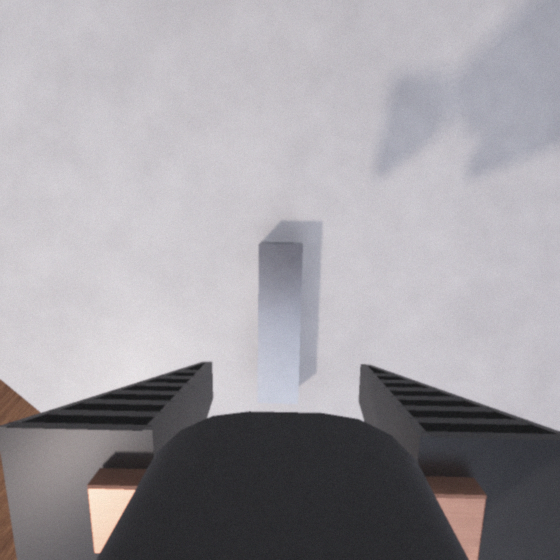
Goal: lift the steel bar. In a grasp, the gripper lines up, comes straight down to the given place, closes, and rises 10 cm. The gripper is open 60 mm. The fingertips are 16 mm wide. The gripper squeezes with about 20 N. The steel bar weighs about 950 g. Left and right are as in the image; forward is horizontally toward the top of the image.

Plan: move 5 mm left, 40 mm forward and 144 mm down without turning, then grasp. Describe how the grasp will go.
It swings in the fingers, since they grip too far from its center of mass.

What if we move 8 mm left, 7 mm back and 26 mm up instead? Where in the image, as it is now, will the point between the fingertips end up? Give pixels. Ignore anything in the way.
(263, 437)

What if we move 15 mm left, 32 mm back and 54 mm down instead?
(260, 387)

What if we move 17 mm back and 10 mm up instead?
(285, 434)
